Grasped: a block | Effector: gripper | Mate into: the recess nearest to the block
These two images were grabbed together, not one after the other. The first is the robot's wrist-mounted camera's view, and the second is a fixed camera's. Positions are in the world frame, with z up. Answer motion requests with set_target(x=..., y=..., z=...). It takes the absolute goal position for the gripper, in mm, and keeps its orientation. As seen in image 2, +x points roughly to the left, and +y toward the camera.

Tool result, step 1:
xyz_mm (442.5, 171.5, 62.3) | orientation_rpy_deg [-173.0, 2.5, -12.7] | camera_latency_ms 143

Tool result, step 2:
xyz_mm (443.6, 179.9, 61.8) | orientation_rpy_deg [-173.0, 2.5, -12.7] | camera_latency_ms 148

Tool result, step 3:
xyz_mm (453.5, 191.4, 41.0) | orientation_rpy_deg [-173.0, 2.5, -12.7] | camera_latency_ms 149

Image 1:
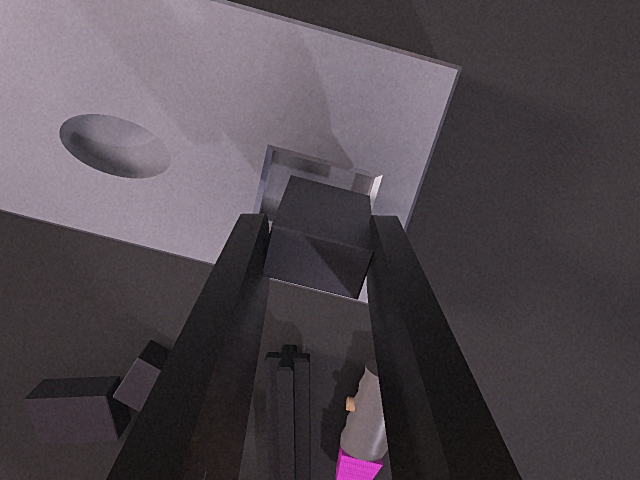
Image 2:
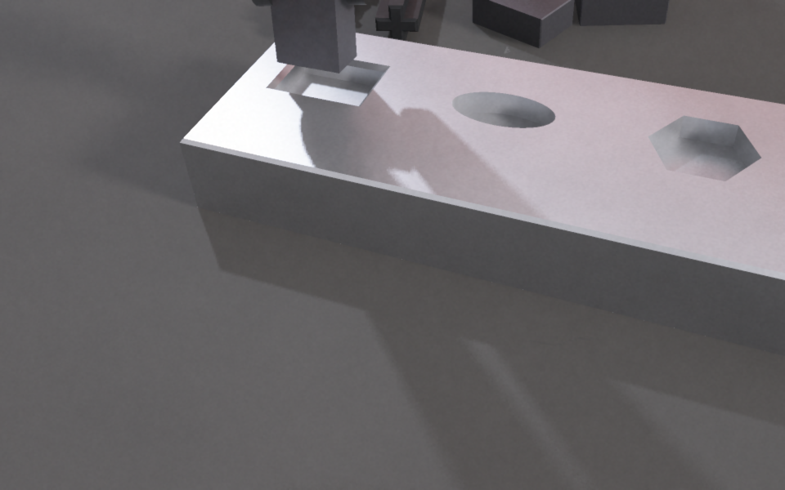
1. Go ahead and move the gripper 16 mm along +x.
set_target(x=469.5, y=191.4, z=41.0)

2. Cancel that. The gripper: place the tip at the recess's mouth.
set_target(x=451.1, y=192.0, z=36.2)
